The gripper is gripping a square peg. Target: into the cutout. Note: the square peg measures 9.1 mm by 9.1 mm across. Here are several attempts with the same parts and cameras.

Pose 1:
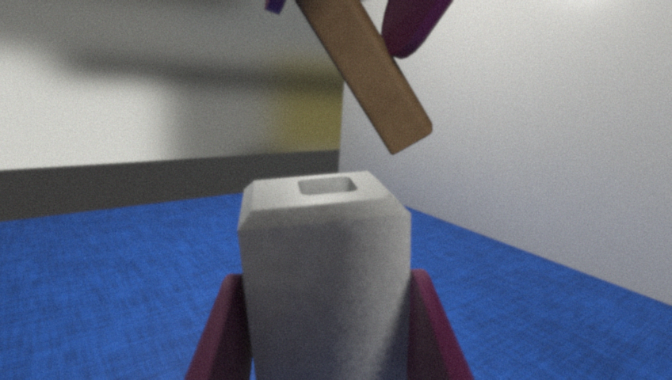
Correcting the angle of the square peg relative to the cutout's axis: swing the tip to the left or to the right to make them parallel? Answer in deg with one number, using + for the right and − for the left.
-31
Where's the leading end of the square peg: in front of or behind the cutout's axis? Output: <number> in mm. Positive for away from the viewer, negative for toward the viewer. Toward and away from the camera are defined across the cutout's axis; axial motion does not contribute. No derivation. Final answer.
12
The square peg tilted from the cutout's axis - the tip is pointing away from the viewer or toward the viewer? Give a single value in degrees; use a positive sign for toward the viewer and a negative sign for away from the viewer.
0
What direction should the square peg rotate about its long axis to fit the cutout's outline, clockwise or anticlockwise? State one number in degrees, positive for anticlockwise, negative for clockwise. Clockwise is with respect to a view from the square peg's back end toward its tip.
23
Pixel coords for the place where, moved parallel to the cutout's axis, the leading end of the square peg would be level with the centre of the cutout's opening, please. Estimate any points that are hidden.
(411, 165)

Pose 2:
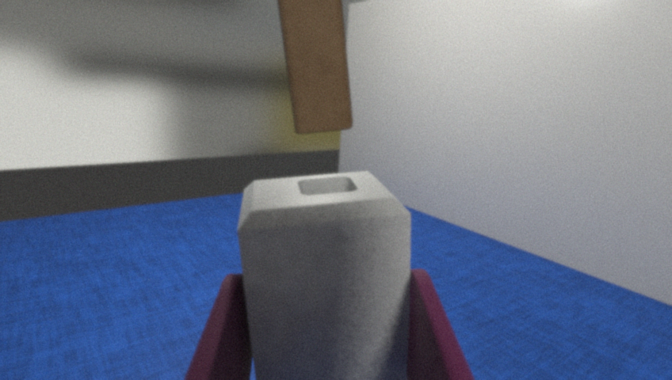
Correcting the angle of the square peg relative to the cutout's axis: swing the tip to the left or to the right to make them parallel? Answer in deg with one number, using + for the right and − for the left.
-4
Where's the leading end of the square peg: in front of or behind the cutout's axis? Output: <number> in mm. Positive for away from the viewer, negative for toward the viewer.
-1
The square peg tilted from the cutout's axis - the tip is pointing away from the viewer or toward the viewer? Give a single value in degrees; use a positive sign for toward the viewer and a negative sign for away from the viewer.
0
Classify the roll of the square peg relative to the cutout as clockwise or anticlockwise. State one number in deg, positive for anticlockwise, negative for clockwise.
-12
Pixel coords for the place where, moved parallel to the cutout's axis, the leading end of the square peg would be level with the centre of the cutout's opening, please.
(328, 187)

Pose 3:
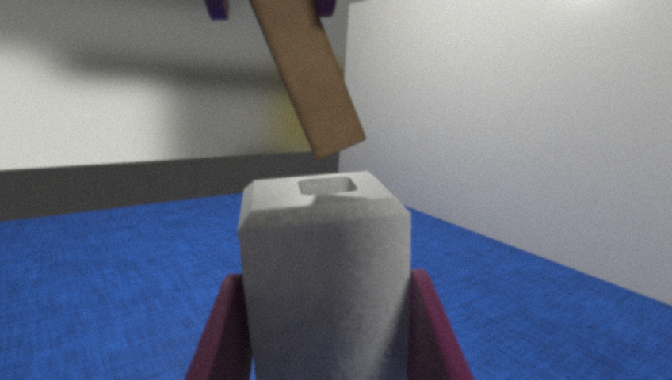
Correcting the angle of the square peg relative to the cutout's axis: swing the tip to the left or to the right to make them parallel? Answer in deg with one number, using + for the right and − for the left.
-20
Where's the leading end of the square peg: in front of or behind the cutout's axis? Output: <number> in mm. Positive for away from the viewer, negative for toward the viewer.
0
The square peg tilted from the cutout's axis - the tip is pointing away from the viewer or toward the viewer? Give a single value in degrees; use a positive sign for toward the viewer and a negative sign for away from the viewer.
5
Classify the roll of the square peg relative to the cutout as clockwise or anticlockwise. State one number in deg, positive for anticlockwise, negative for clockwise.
-3
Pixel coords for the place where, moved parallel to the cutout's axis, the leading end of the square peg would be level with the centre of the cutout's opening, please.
(340, 183)

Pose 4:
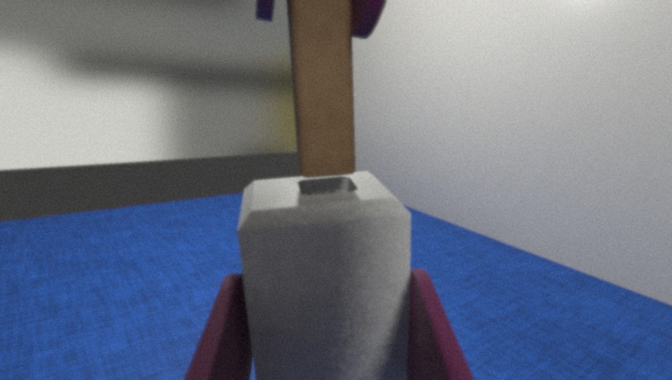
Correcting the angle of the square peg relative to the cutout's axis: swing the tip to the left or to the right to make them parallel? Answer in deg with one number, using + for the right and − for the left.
0
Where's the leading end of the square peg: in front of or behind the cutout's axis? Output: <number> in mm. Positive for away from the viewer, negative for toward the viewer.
0
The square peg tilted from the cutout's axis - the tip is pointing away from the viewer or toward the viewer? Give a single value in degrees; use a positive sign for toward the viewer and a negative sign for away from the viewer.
0
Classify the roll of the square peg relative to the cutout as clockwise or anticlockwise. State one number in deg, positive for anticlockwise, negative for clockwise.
0
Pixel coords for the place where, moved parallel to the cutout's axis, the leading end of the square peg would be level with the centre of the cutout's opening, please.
(326, 185)
